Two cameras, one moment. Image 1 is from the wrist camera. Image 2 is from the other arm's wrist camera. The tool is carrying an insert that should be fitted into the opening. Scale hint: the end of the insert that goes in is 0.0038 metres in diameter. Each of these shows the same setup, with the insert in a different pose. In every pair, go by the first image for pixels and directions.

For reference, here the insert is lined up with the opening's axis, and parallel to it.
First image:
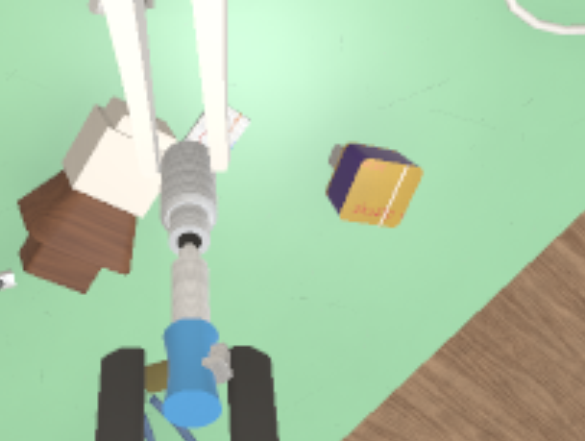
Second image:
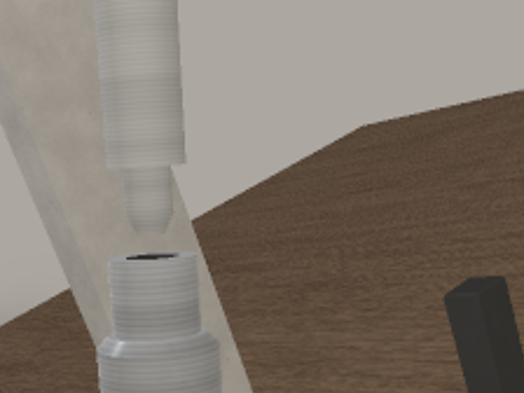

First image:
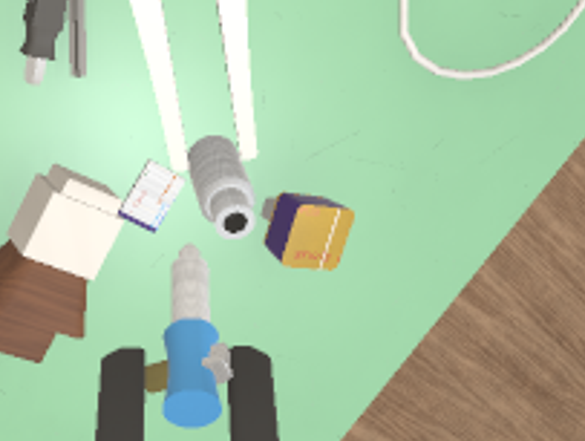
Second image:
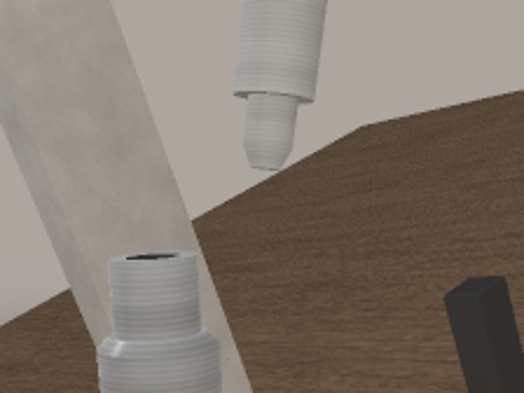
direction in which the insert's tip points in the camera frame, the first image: [0.01, -0.70, 0.71]

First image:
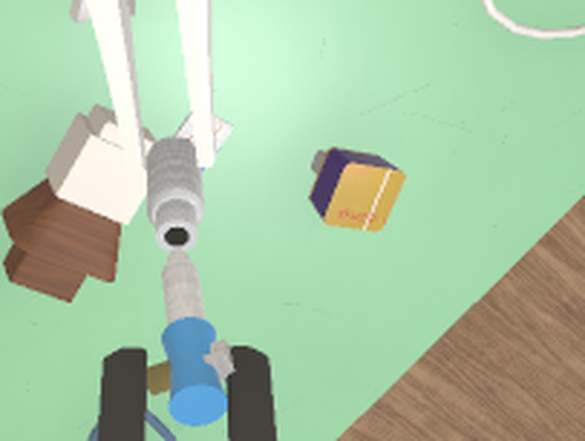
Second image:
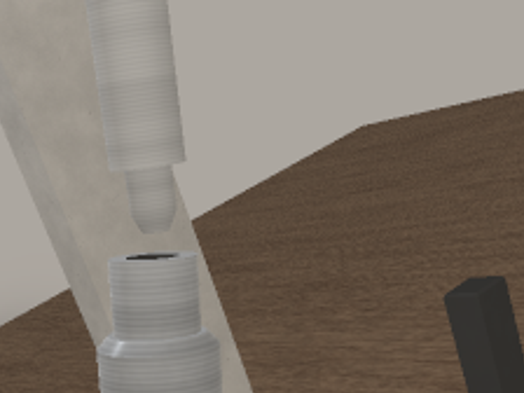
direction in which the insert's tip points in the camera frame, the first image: [-0.08, -0.66, 0.75]

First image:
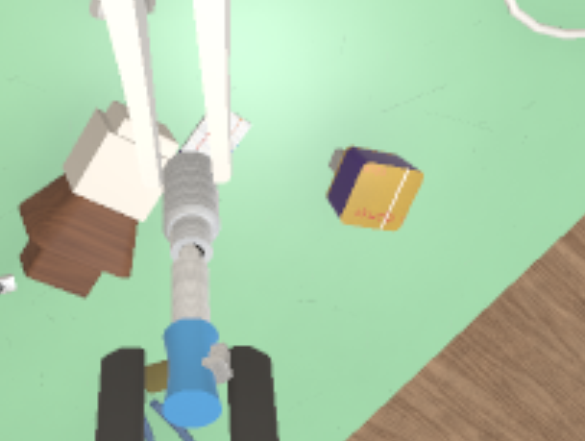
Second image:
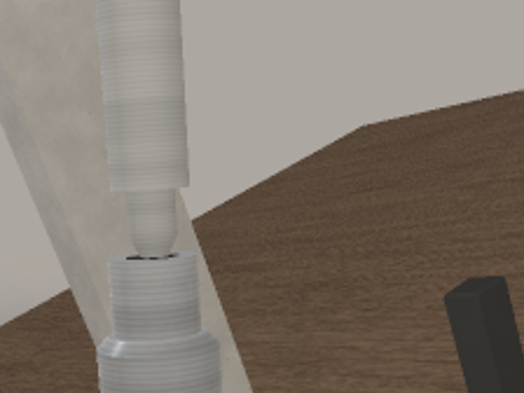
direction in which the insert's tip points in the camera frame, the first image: [0.01, -0.70, 0.71]
